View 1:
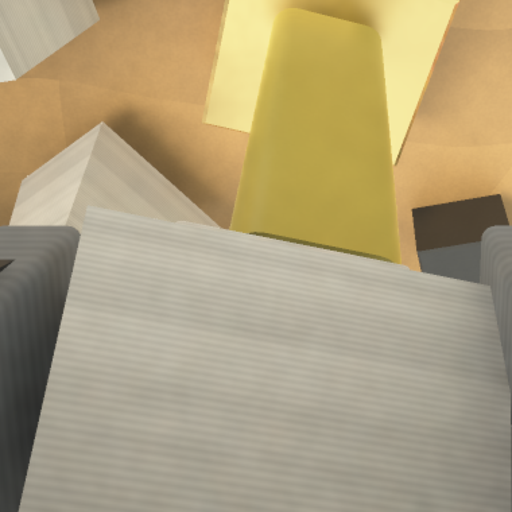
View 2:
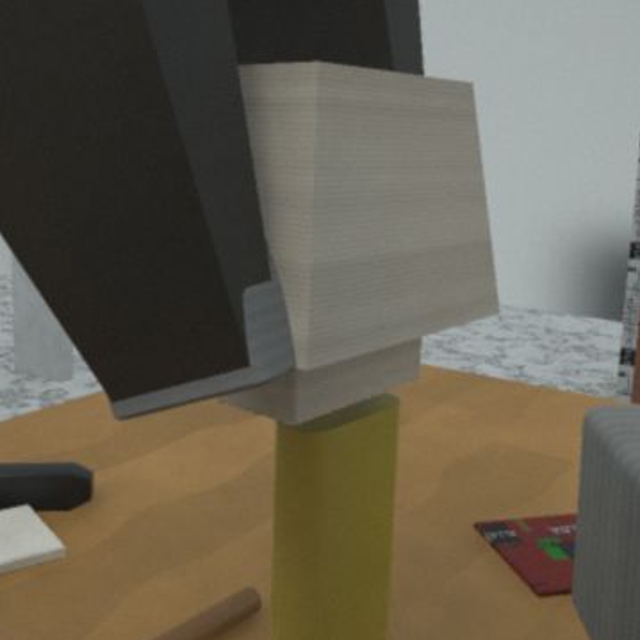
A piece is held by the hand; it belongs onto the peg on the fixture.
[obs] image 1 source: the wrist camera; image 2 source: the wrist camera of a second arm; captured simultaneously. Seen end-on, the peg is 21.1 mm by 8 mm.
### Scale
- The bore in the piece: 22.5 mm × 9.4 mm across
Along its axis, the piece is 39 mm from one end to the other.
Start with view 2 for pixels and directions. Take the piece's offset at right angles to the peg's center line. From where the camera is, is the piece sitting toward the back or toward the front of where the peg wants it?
front
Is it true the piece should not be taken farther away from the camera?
No
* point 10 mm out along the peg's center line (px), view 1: (310, 337)
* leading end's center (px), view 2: (324, 390)
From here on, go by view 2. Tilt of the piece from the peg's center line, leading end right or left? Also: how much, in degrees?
right, 0.8 degrees
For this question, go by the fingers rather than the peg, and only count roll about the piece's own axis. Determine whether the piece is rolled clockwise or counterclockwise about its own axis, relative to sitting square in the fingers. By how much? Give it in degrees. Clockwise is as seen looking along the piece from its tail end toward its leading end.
clockwise, 15.0 degrees
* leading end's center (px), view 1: (284, 283)
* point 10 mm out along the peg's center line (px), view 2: (343, 335)
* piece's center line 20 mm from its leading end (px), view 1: (265, 449)
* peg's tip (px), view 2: (340, 409)
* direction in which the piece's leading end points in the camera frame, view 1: [0.00, -0.53, 0.85]
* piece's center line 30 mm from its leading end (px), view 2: (329, 150)
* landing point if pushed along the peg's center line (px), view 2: (323, 415)
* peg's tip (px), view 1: (314, 269)
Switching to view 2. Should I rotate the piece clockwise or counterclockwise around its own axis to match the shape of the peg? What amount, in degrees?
clockwise, 0.4 degrees
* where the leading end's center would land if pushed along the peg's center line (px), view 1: (286, 262)
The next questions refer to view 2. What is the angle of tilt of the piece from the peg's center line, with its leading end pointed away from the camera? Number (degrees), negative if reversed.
0.0
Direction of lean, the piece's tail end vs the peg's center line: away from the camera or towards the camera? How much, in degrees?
0.0 degrees
